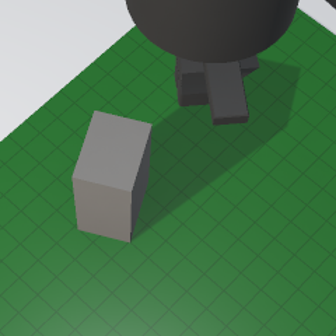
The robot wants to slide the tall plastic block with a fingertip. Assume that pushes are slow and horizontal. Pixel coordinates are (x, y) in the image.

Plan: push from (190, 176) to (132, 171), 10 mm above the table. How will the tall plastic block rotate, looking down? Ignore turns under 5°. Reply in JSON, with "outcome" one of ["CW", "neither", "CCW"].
{"outcome": "CCW"}
